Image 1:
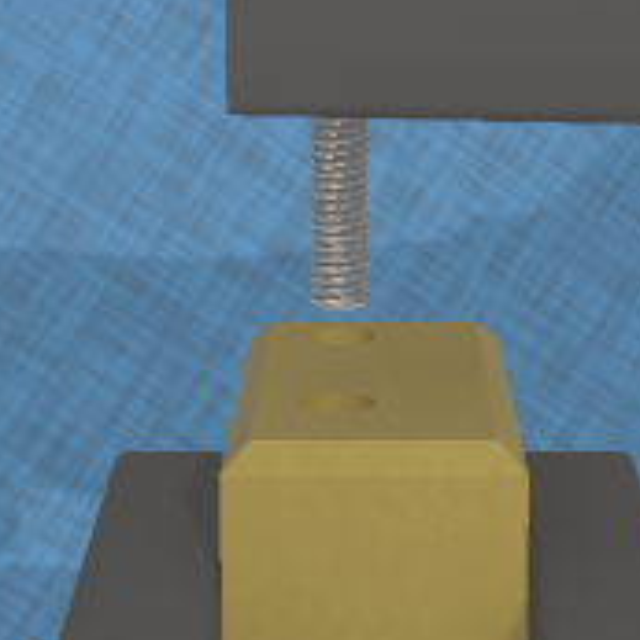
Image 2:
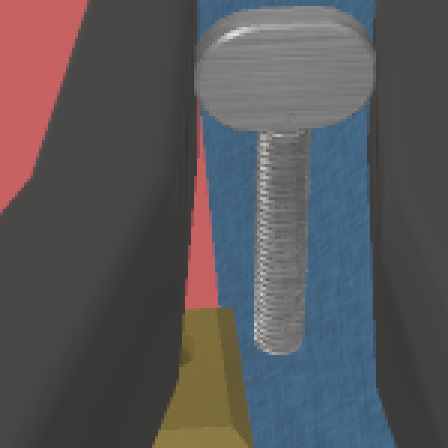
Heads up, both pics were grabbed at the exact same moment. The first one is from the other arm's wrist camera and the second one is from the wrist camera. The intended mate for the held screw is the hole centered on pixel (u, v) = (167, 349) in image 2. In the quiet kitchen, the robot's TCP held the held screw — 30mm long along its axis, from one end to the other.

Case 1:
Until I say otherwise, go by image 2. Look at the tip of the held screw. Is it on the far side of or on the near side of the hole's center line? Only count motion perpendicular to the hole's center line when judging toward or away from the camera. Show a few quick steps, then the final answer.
Image 2: tip at (278, 339), hole at (167, 349)
Image 1: tip at (340, 304), hole at (341, 335)
Let g be the gap along the axis, d the offset away from image 2's camera, and s the offset to the right in image 2
s ≈ 8.6 mm
In image 2 it looks 0.6 mm out along the axis: 0.74 g + 0.67 d - 0.03 s = 0.6
In image 1 it looks -0.1 mm across the axis (right is positive): -0.99 d + 0.11 s = -0.1
Solving: g = 0.2 mm, d = 1.1 mm
So: Far side
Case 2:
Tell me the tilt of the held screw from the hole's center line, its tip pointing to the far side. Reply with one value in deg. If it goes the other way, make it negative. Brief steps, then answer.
If it were straight, the held screw would be seen about 48° from end-on
It's seen about 48° from end-on
Its rear end leans 48 - 48 = 0°
So: 0
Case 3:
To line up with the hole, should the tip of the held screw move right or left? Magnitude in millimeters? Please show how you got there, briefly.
Tip at (278, 339), hole at (167, 349)
Gap along the axis ≈ 0.2 mm
Pushed straight in, it lands at (278, 341)
Its miss has a component of 111.0 px right
Scale that way ≈ 12.88 px/mm
Offset = 111.0 / 12.88 = 8.6 mm
So: Left, 8.6 mm
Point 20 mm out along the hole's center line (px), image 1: (339, 15)
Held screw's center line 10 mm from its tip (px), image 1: (339, 154)
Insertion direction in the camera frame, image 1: [0.01, 0.97, 0.24]
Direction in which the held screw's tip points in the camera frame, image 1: [0.01, 0.97, 0.24]
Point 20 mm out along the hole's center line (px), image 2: (163, 140)
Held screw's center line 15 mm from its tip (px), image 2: (282, 186)
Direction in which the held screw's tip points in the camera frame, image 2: [0.00, 0.86, 0.51]
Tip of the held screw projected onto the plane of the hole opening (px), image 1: (340, 306)
